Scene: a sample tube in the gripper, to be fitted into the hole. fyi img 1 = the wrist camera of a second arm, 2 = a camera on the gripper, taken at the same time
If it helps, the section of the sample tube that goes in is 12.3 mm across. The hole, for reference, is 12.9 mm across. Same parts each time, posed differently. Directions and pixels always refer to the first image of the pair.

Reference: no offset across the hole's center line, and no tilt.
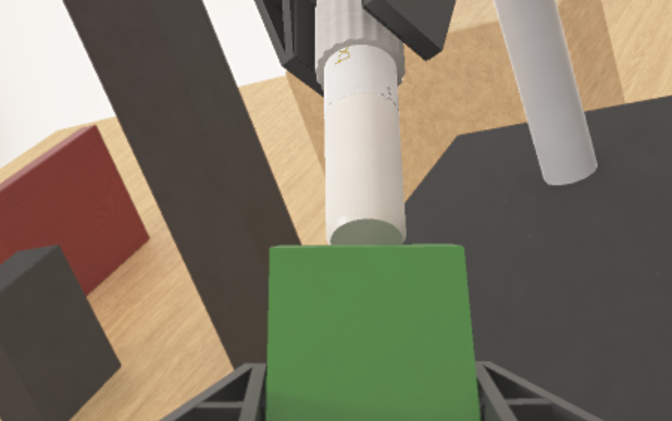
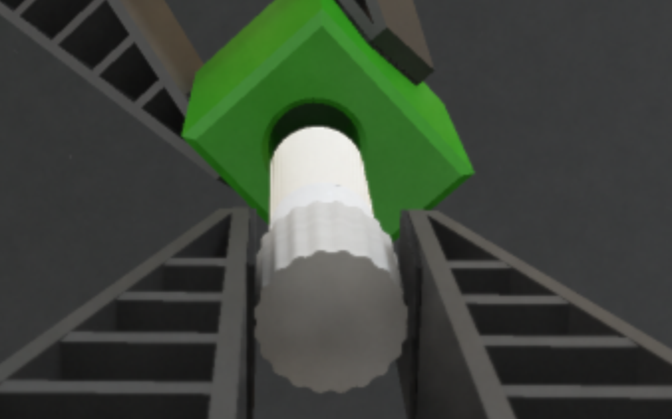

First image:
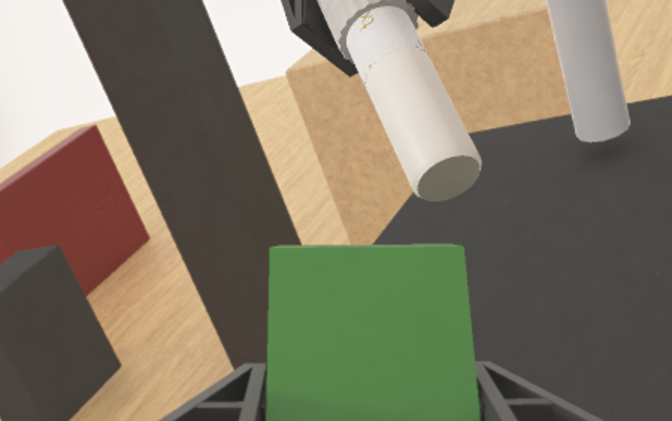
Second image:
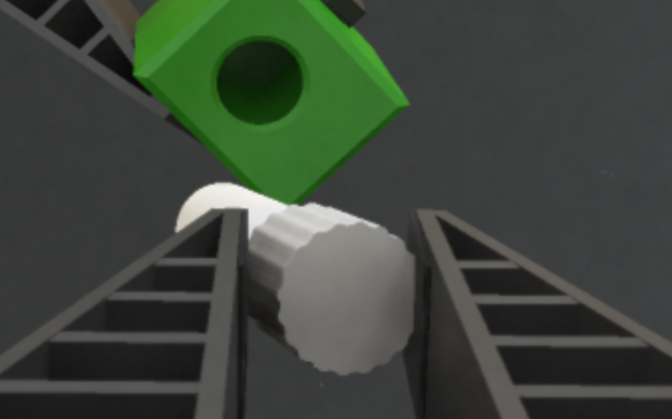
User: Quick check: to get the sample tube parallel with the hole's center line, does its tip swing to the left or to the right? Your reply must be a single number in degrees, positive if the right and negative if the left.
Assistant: -16.9

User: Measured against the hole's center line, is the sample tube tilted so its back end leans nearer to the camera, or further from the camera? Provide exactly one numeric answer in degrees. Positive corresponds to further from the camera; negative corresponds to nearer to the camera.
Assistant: -1.6

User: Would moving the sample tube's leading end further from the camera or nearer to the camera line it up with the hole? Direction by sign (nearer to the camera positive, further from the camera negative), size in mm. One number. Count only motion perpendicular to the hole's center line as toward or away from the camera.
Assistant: 6.1

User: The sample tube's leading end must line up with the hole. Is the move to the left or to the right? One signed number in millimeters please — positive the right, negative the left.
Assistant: -13.7

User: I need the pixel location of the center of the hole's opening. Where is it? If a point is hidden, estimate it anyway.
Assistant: (368, 293)

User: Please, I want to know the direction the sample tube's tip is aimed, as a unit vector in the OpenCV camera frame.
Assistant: [0.31, 0.81, -0.49]

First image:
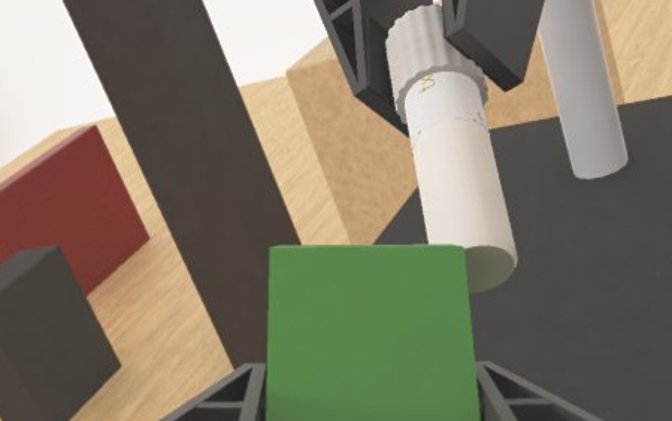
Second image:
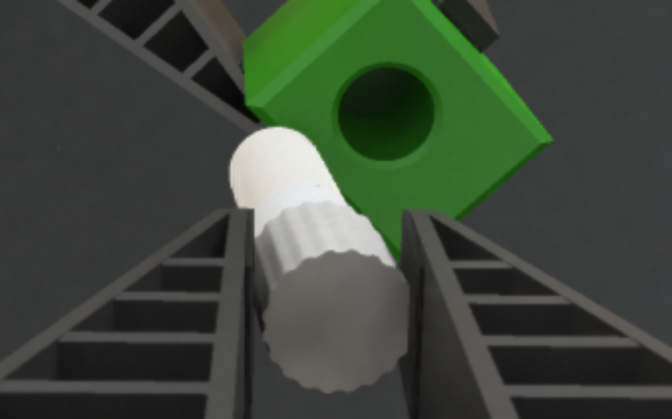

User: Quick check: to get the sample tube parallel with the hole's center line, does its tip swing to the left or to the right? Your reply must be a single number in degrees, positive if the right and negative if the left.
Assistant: -4.4

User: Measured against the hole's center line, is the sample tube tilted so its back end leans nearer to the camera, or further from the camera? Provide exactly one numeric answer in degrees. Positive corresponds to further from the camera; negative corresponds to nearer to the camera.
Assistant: 3.3

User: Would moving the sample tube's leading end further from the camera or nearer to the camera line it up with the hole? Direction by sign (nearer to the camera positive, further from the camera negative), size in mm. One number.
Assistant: -3.1

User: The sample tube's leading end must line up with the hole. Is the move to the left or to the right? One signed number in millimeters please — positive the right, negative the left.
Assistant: -16.1

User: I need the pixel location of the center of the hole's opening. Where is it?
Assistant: (368, 293)

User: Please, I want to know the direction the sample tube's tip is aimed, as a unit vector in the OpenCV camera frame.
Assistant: [0.09, 0.82, -0.57]

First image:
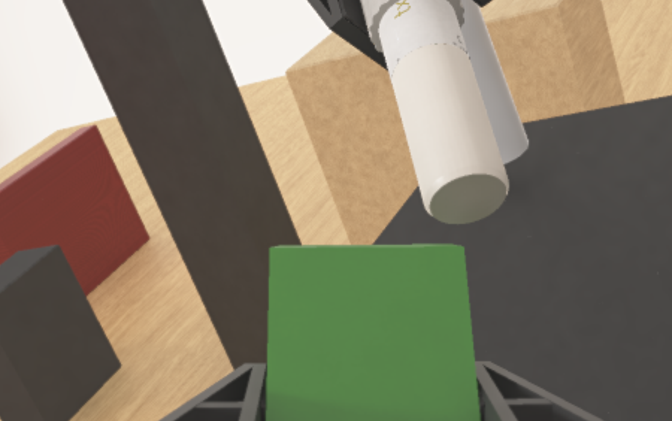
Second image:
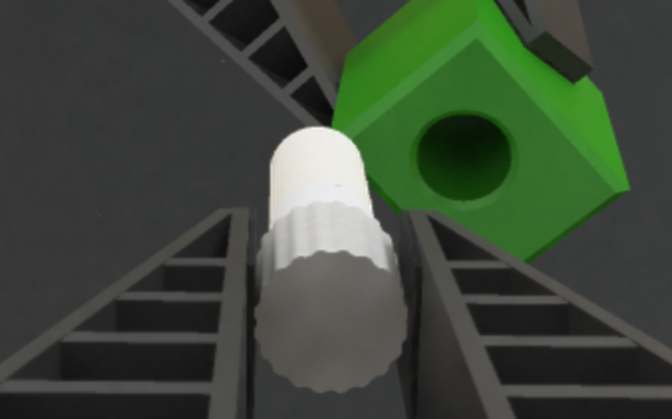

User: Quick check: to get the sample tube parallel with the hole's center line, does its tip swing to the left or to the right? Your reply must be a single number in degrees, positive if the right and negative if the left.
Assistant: -8.5

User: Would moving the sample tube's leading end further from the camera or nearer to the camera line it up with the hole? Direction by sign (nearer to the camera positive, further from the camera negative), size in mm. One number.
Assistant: -12.1

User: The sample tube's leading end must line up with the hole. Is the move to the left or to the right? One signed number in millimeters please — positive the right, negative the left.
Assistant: -15.3

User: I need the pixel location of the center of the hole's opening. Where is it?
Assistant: (368, 293)

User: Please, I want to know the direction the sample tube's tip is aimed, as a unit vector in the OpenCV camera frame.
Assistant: [0.17, 0.84, -0.52]
